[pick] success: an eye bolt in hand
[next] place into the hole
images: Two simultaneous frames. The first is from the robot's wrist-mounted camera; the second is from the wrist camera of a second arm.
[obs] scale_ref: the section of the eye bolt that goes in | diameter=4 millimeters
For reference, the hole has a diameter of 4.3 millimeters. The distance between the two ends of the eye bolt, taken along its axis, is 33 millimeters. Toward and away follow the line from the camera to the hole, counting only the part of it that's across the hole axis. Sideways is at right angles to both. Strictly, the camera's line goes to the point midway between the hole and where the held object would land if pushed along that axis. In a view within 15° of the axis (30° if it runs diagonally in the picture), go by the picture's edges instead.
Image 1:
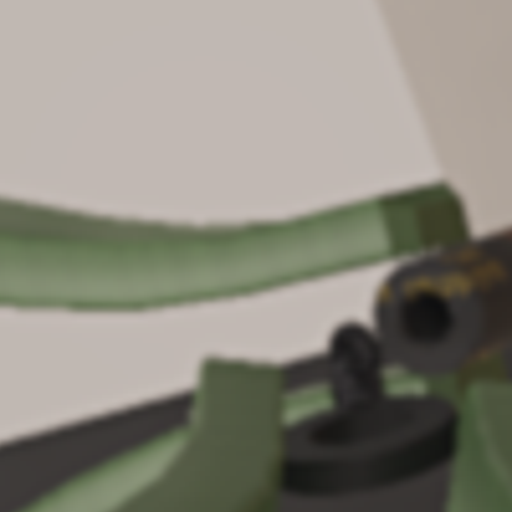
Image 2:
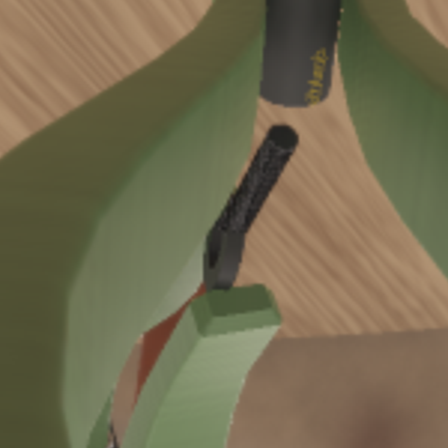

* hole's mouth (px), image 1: (425, 318)
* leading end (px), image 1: (352, 343)
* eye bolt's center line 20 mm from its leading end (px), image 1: (361, 417)
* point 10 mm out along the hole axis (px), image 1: (375, 337)
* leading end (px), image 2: (283, 136)
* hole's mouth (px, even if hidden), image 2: (289, 89)
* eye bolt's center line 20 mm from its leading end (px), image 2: (236, 220)
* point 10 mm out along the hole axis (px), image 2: (281, 160)
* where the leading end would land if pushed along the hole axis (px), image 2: (286, 110)
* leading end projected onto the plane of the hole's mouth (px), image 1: (370, 336)
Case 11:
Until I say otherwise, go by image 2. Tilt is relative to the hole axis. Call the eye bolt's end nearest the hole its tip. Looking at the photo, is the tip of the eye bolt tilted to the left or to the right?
To the right.
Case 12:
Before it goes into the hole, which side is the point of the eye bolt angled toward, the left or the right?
It's angled toward the right.
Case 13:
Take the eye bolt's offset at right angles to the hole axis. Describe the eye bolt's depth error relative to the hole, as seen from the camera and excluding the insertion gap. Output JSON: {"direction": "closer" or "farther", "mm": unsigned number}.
{"direction": "closer", "mm": 5.1}
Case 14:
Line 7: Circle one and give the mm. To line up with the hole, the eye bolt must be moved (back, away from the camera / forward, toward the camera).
Back, away from the camera, 5.1 mm
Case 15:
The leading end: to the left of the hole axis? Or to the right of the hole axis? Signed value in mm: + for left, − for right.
+0.1
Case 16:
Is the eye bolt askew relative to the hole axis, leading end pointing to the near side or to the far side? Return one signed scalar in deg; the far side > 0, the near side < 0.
-22.5
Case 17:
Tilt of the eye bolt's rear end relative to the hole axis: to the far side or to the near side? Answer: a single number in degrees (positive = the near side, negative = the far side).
-22.5
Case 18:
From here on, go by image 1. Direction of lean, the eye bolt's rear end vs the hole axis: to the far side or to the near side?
near side
